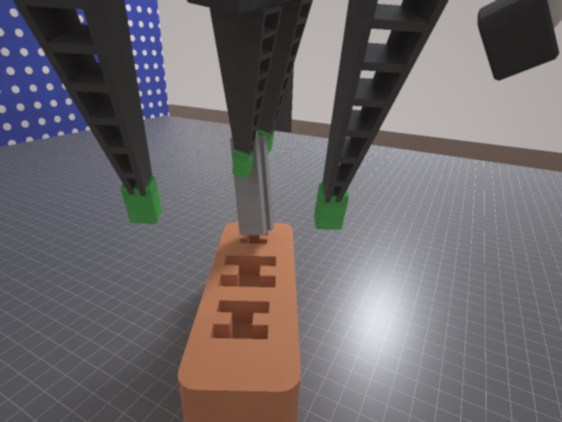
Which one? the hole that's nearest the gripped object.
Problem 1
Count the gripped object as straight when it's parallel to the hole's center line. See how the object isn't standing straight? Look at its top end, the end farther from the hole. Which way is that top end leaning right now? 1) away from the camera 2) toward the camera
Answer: 1
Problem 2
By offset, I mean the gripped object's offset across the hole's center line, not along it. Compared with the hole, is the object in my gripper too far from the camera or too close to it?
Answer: It's too close to the camera.
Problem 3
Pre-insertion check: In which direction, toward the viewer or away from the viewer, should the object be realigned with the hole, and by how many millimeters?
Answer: Away from the viewer, 4 mm
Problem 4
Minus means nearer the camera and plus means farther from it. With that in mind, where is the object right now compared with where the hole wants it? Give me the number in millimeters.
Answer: -4 mm
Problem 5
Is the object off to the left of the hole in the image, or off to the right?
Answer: It's off to the right.
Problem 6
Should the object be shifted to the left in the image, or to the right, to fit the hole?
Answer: It should be shifted to the left.
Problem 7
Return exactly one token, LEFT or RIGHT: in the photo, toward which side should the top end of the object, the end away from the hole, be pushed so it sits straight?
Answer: RIGHT
